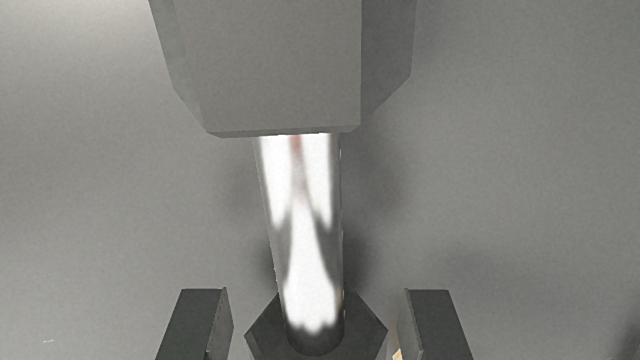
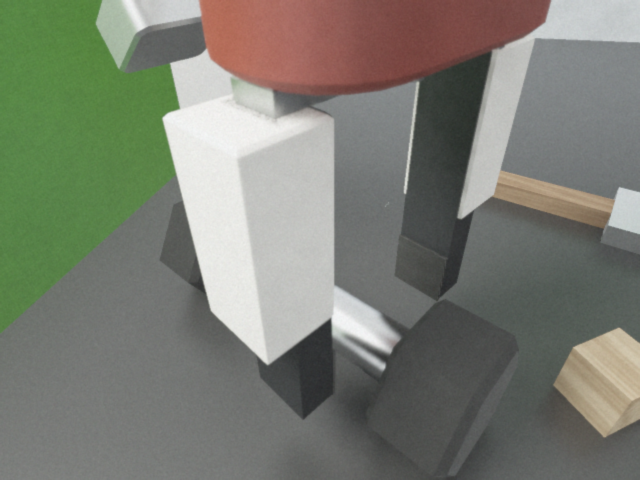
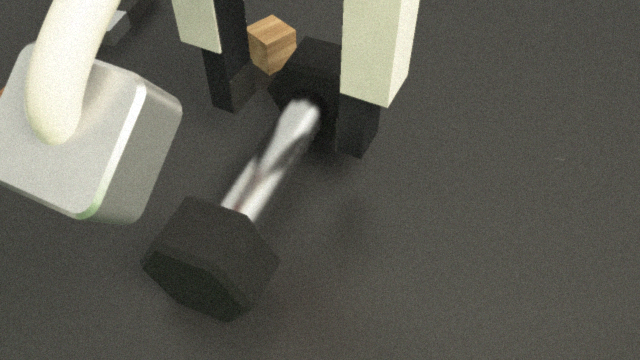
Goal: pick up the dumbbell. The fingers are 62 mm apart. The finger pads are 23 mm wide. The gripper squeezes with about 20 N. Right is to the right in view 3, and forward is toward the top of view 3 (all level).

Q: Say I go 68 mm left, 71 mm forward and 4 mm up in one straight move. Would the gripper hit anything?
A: Yes
